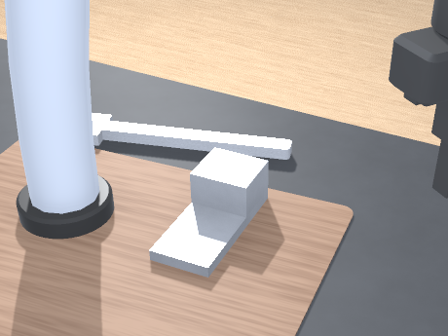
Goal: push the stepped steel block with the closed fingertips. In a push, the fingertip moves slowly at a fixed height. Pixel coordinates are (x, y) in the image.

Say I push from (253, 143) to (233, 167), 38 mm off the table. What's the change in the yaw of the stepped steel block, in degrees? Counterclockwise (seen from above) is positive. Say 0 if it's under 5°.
0
